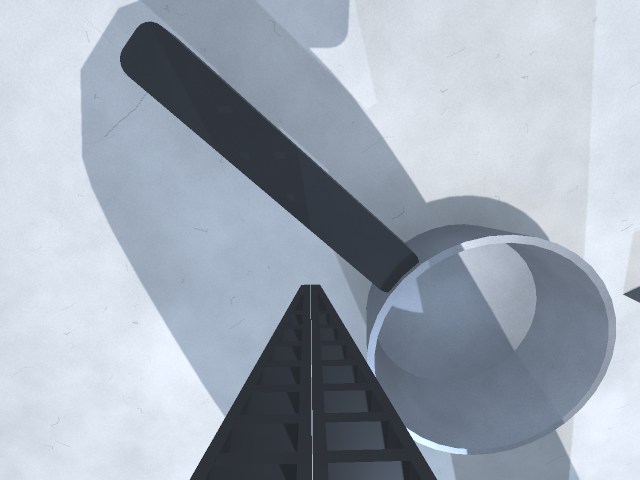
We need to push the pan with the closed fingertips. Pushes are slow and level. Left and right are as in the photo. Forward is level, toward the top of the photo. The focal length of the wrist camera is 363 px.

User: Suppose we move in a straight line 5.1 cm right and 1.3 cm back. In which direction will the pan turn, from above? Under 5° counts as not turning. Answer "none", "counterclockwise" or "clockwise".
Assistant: none
